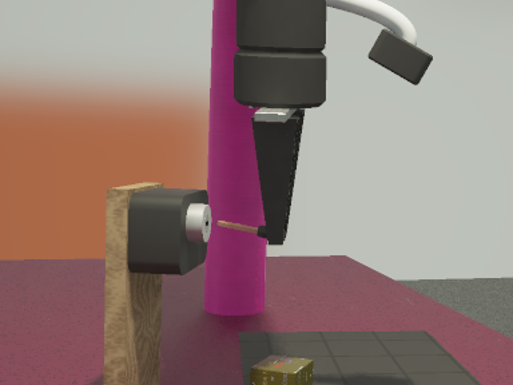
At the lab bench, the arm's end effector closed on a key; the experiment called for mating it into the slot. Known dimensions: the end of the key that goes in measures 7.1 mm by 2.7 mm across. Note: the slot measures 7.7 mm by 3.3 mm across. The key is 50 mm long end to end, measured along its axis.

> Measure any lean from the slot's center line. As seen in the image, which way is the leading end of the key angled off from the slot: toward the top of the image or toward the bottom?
top

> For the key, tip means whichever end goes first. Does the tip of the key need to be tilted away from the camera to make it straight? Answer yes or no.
yes

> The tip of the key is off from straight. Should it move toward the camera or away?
away

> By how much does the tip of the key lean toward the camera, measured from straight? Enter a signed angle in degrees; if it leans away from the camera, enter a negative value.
9°
